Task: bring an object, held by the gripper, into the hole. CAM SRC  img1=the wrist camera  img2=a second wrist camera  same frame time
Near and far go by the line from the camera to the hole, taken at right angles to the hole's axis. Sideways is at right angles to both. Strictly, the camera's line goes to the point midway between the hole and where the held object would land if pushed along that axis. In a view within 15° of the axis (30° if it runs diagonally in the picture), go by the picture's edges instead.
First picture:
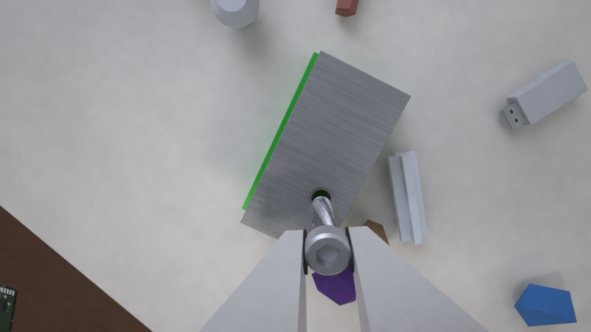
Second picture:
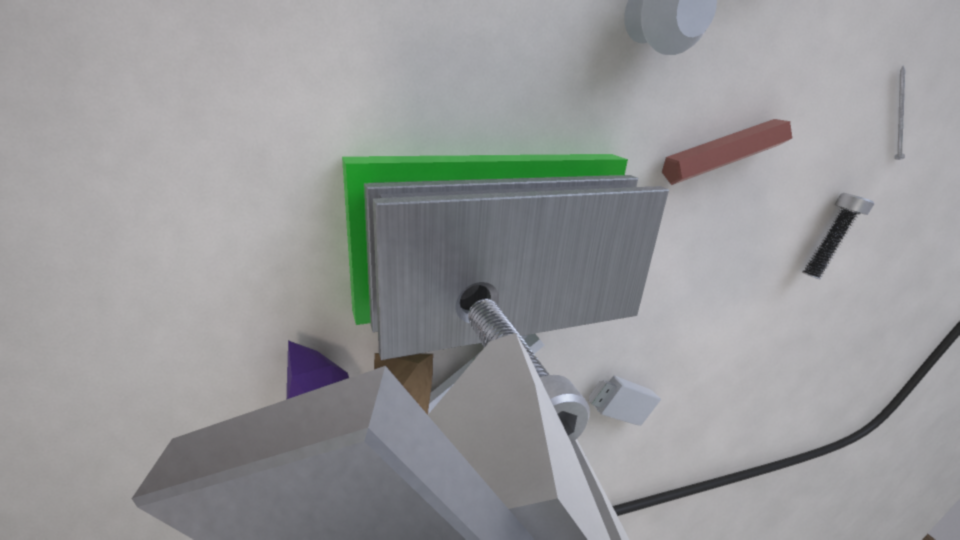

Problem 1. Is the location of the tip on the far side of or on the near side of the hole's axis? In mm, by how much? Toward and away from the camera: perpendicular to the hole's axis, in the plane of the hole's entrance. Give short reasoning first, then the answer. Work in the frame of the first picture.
The first picture: tip at (321, 205), hole at (321, 200)
The second picture: tip at (483, 313), hole at (477, 303)
Let g be the gap along the axis, d the offset away from the first picture's camera, and s the offset to the right in the first picture
s ≈ -0.6 mm
In the first picture it looks 2.4 mm out along the axis: 0.31 g + 0.95 d + 0.01 s = 2.4
In the second picture it looks 3.3 mm out along the axis: 0.6 g + 0.06 d + 0.8 s = 3.3
Solving: g = 6.3 mm, d = 0.5 mm
Answer: far side, 0.5 mm

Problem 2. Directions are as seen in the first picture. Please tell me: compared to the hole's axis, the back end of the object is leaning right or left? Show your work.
Tip at (321, 205)
30 mm back along its center line: (325, 232)
If it were straight, that would be at (326, 230)
The difference has a component of 2.5 px left
At about 2.57 px/mm, that's 2.5 / 2.57 = 1.0 mm
Its back end leans asin(1.0 / 30) = 2° that way, so its tip points right
Answer: left

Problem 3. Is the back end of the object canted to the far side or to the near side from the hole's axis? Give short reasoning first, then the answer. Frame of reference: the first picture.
If it were straight, the object would be seen about 19° from end-on
It's seen about 21° from end-on
Its back end leans 21 - 19 = 2° to the far side, so its tip points to the near side
Answer: far side
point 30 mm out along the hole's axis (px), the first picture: (326, 222)
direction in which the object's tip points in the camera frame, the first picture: [0.04, -0.21, 0.98]
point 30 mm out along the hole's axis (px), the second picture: (520, 360)
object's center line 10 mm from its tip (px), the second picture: (495, 331)
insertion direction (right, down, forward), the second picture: [-0.36, -0.42, 0.83]
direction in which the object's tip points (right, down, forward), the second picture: [-0.33, -0.42, 0.85]
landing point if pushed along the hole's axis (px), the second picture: (475, 302)
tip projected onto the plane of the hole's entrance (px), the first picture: (320, 201)
